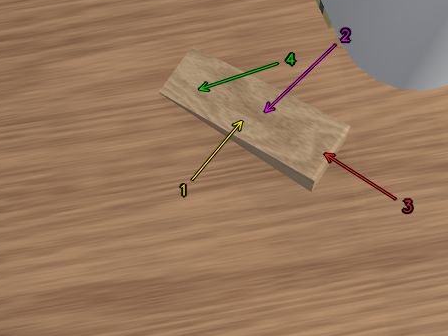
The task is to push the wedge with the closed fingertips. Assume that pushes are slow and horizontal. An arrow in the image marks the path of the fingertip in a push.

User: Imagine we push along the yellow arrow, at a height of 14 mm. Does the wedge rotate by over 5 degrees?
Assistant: Yes.
